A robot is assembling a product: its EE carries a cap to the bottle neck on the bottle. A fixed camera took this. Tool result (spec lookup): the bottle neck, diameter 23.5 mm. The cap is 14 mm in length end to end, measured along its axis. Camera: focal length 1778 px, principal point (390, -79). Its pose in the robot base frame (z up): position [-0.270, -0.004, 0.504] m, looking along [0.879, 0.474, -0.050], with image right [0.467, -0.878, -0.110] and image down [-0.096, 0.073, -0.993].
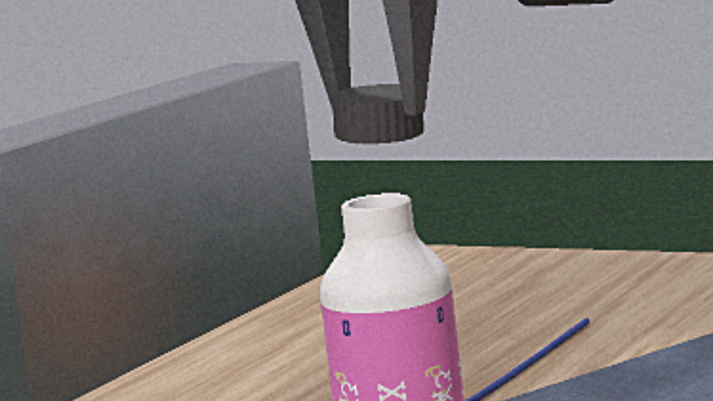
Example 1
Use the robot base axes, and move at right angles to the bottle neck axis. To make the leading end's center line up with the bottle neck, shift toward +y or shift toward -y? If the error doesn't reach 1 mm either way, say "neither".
+y
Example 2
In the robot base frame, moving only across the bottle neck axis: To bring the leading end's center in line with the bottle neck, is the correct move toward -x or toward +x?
-x
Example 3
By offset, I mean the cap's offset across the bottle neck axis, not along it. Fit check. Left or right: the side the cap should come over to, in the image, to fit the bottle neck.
Left
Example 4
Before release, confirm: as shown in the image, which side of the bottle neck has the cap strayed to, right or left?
Right
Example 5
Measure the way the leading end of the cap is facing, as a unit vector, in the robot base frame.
[0.03, 0.08, -1.00]
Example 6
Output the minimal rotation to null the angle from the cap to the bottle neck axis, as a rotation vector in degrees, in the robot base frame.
[-5, 2, 0]
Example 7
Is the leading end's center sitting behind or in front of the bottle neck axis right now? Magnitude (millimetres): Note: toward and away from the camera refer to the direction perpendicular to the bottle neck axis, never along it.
Can't tell exactly from this view: somewhere between 10 mm in front and 3 mm behind. I'd look again from closer, or from another side.
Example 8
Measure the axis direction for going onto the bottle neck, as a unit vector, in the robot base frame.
[0.00, 0.00, -1.00]
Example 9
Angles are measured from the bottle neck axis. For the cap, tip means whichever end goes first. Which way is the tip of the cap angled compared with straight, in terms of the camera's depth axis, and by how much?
Away from the camera, 4°
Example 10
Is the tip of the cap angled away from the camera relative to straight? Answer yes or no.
yes
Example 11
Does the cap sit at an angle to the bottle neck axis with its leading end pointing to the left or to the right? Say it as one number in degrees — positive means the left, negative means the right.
3
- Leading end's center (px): (379, 133)
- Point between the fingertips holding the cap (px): (377, 112)
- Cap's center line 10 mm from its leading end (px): (377, 104)
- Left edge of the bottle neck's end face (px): (343, 205)
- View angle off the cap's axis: 77°
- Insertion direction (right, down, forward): [0.11, 0.99, 0.05]
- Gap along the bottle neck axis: 23 mm
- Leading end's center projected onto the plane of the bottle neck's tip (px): (386, 199)
